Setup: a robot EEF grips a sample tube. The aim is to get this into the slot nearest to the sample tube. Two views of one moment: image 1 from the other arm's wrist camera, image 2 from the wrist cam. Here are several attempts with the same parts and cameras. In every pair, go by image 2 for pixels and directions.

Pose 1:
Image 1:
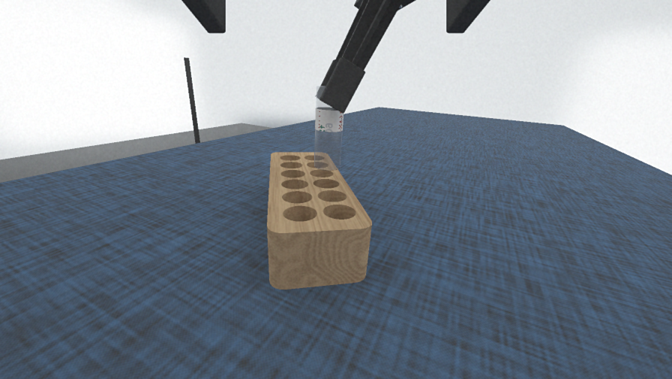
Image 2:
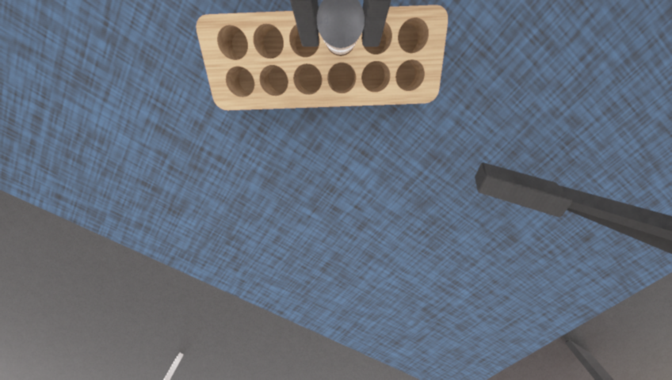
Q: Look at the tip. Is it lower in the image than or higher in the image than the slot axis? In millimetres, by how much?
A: 0 mm
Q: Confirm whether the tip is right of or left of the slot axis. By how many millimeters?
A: 0 mm
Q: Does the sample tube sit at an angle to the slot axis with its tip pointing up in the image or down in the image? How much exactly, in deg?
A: 0°
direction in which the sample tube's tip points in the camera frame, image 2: [0.00, -0.43, 0.90]

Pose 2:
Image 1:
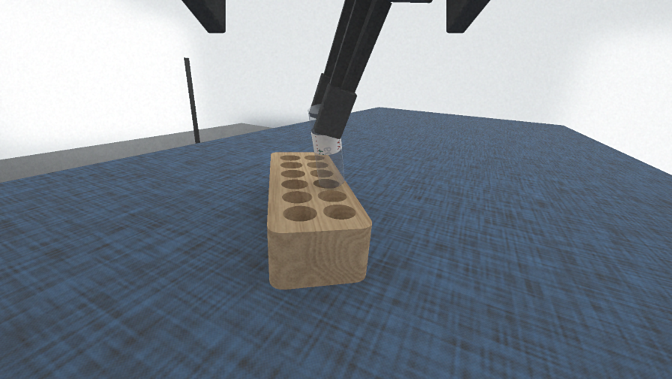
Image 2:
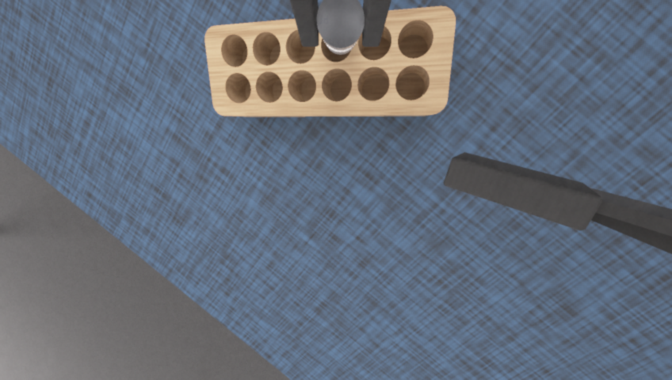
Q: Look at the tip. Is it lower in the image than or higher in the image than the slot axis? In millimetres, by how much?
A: 4 mm higher
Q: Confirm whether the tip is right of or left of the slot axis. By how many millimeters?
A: 3 mm right
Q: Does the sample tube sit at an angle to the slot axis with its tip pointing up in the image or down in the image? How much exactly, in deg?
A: 11° up
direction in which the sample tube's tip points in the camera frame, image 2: [0.00, -0.43, 0.90]
